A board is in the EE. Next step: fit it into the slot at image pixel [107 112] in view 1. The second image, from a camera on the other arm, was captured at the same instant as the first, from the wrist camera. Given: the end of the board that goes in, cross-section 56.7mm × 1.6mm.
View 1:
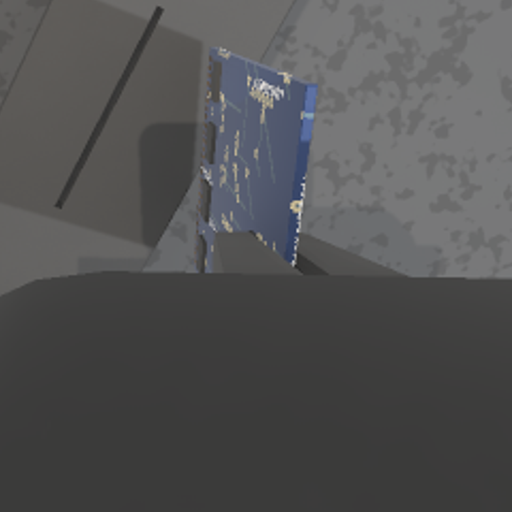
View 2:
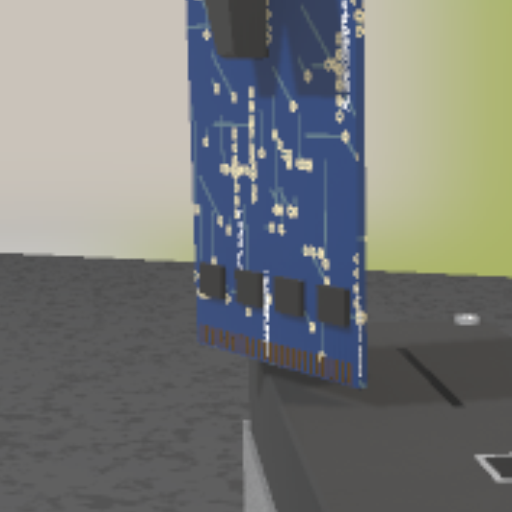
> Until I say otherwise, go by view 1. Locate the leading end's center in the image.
[204, 160]
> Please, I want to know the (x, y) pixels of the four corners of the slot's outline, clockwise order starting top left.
[156, 7], [163, 11], [62, 207], [55, 204]
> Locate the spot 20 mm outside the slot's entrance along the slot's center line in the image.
[108, 127]
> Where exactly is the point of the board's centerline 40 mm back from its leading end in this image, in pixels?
[240, 214]
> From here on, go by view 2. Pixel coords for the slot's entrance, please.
[427, 374]
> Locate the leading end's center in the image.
[275, 363]
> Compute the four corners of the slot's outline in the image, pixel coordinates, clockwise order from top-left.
[396, 348], [406, 348], [465, 405], [452, 406]
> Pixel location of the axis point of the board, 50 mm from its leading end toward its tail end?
[268, 74]
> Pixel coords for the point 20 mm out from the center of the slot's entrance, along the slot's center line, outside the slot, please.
[427, 263]
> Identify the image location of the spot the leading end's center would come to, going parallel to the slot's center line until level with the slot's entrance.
[275, 380]
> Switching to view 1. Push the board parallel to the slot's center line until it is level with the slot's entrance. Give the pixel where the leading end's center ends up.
[202, 157]
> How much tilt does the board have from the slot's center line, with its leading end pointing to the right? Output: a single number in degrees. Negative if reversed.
0
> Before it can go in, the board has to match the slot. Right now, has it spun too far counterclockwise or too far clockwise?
counterclockwise
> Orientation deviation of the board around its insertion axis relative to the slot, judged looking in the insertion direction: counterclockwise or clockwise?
counterclockwise
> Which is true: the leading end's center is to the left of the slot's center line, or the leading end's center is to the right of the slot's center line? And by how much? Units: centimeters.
right, 2.5 cm
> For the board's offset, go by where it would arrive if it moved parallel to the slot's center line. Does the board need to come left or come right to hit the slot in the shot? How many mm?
Left, 25 mm
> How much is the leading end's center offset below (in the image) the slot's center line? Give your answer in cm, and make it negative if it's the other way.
+1.2
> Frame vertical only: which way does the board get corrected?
Toward the top
